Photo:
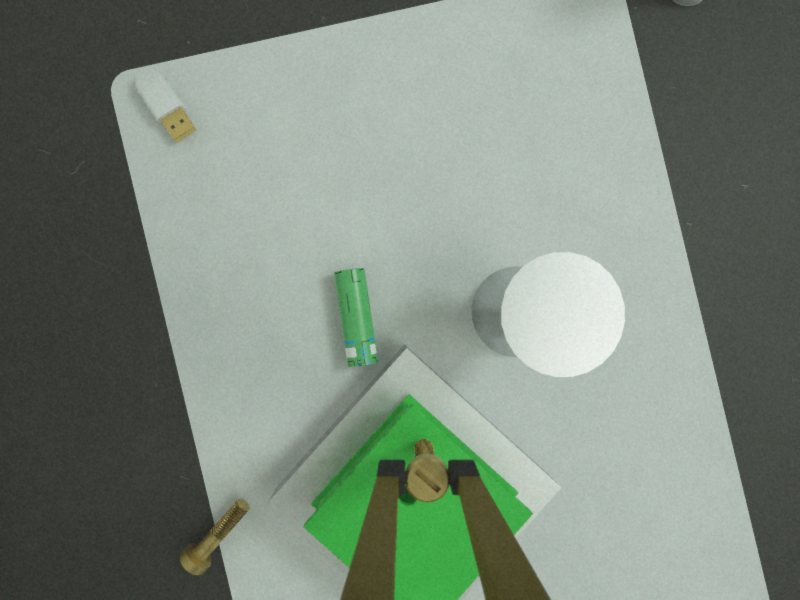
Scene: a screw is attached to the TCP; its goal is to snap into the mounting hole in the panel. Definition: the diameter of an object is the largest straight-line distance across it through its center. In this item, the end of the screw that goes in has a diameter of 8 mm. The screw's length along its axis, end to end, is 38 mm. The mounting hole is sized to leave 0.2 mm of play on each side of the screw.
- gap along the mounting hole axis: 0.03 cm
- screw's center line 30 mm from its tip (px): (426, 472)
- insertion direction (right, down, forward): [-0.03, 0.01, 1.00]
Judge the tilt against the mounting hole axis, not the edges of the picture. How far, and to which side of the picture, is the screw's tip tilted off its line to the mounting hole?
3° to the right
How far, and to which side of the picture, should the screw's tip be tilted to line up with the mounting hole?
3° to the left
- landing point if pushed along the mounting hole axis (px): (423, 447)
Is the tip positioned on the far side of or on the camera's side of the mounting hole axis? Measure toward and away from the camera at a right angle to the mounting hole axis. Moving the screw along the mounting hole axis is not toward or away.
camera's side
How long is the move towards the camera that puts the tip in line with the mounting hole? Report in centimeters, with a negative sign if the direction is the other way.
-1.84
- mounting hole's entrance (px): (407, 496)
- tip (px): (423, 447)
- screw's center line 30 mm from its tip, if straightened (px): (430, 472)
